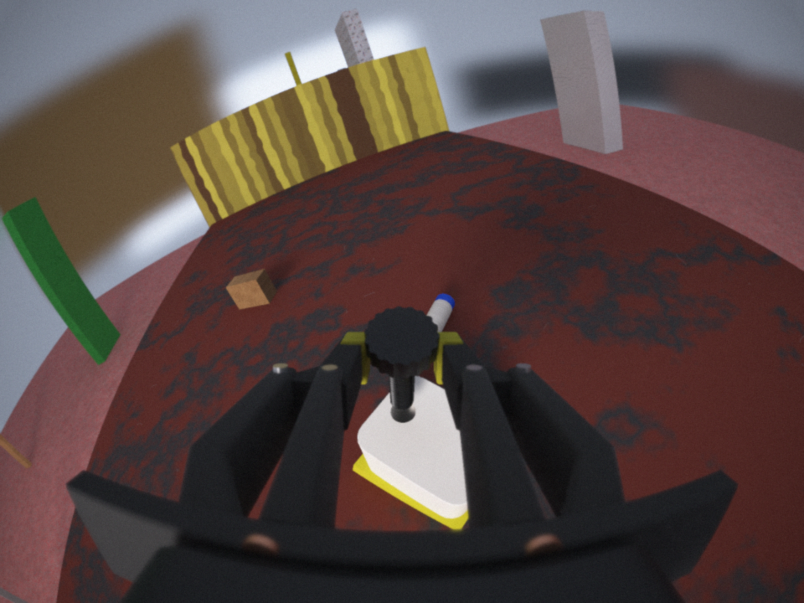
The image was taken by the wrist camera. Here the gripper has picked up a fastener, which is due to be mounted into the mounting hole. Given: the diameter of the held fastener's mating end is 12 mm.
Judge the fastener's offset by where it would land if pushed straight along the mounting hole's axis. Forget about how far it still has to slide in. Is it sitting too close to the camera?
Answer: No

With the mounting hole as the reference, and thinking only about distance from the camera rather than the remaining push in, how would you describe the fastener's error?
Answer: Further from the camera than the target

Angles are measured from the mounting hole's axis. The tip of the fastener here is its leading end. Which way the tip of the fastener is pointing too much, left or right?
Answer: It points too much to the left.

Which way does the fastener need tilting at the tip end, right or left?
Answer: Right

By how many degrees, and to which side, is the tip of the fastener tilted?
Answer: 3° to the left
